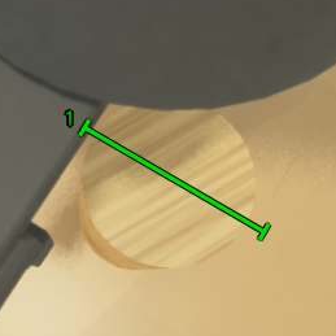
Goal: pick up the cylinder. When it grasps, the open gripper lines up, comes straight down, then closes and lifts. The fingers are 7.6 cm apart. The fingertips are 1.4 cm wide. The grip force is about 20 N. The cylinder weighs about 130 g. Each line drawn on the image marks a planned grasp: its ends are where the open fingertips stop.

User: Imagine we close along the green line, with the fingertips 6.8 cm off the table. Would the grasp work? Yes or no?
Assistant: Yes
